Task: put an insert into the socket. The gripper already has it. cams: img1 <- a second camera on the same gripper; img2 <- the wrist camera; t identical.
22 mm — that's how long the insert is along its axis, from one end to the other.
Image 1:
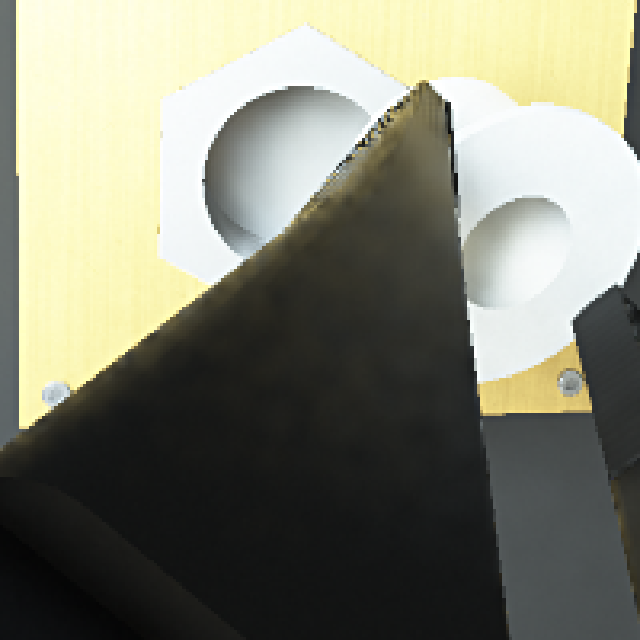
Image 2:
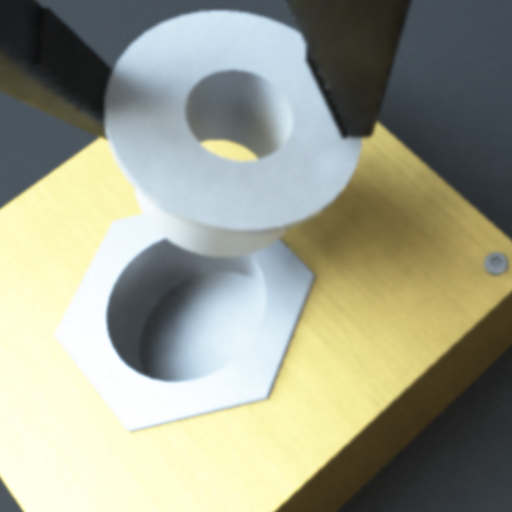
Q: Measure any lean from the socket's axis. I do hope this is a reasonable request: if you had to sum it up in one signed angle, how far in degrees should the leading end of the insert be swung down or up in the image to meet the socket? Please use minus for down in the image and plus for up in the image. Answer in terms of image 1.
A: -16°

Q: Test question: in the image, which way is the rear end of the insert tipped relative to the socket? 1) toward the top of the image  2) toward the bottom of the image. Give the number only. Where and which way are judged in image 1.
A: 2

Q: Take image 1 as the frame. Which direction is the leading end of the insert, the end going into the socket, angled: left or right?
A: left

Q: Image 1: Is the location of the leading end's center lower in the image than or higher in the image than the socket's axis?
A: Higher

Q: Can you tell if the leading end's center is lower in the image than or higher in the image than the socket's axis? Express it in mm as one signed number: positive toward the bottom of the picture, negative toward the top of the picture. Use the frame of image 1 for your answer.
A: -5

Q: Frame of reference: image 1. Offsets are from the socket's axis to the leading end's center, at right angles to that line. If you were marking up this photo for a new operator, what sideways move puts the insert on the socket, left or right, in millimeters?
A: Left, 18 mm

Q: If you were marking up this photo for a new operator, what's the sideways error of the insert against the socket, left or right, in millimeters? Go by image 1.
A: Right, 18 mm
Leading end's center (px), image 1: x=438, y=172
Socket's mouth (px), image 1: x=301, y=182
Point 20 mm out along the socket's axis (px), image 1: x=313, y=216
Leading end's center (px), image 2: x=221, y=181
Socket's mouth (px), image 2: x=185, y=303
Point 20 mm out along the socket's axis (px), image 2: x=150, y=257
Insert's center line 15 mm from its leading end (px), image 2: x=233, y=137
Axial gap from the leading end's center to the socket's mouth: 16 mm
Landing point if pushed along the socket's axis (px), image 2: x=243, y=224
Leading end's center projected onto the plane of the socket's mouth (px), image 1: x=416, y=148
